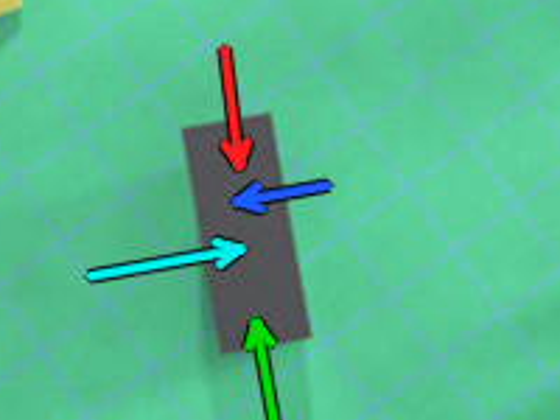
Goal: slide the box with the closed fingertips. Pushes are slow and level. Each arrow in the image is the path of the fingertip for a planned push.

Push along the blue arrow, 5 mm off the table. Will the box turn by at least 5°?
Yes.
